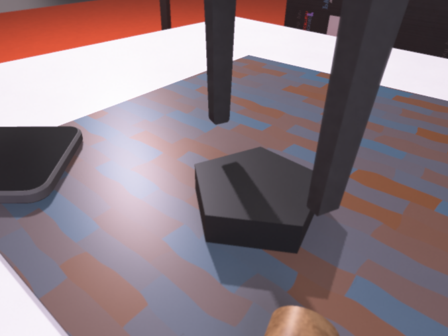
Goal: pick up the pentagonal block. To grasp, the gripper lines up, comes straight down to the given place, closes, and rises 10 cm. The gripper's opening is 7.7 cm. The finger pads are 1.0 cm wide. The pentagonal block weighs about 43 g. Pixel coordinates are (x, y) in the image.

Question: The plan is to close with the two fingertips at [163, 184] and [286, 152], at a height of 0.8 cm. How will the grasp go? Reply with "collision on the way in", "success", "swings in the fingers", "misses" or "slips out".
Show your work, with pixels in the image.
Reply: Way in: clear.
The fingers overlap it by 0.8 cm from their tips.
Width at the pads: 4.3 cm
Once gripped, the pads press on it about 20° from head-on.
Weight: about 43 g
Center of mass: [255, 195], 2.7 cm horizontally from the middle of where it's gripped
The pads can hold that.
Answer: success
